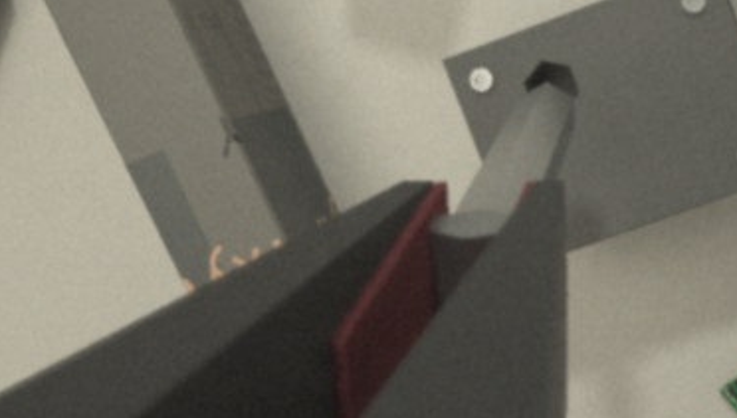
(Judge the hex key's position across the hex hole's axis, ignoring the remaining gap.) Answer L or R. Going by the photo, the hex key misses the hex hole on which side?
R
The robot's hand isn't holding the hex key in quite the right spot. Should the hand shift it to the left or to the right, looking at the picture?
It should shift it to the left.
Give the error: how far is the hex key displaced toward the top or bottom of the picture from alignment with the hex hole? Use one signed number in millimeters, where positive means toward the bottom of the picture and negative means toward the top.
+2.0 mm
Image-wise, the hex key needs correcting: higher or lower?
Higher
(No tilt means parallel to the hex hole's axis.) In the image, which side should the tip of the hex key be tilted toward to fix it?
Right
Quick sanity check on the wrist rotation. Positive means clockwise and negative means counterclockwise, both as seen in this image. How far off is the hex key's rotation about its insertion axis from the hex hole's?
20°
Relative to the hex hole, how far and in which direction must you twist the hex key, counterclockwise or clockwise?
Twist it 20° counterclockwise.
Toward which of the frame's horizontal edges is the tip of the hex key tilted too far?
Toward the top edge
